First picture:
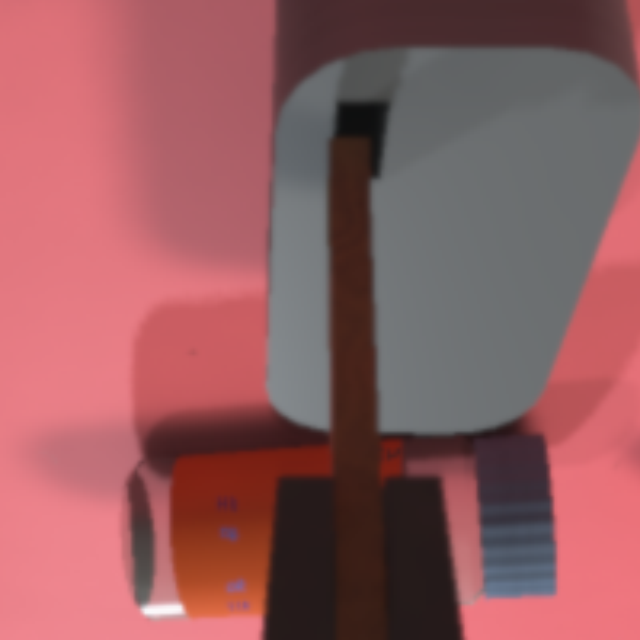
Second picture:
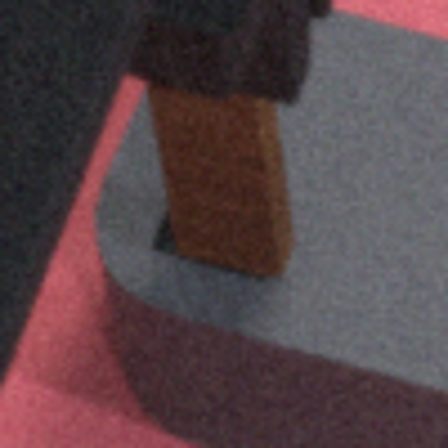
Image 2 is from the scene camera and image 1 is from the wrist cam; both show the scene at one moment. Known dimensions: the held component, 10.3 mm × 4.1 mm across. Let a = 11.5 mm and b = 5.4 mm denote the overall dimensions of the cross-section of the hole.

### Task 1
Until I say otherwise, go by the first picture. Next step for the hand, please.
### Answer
Roll the held component 3° clockwise, as seen from its tail end. Shift the held component 1 mm to the right and 2 mm nearer to the camera. Then guide it straight in.
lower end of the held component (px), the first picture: (347, 172)
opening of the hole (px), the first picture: (359, 141)
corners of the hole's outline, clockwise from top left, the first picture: (336, 100), (391, 101), (380, 179), (329, 179)
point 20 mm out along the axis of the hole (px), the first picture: (364, 300)
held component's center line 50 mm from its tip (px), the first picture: (358, 619)
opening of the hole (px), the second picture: (217, 242)
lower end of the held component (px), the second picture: (236, 248)
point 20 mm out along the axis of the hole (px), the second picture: (197, 127)
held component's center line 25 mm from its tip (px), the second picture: (212, 102)
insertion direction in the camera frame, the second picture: [-0.03, 0.47, 0.88]
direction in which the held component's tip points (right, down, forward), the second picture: [-0.03, 0.47, 0.88]
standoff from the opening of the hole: 2 mm
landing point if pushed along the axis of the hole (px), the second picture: (238, 258)
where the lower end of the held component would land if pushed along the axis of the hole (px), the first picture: (346, 158)
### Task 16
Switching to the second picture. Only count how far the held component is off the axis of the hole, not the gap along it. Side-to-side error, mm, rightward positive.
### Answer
2 mm
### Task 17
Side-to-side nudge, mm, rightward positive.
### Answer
-2 mm
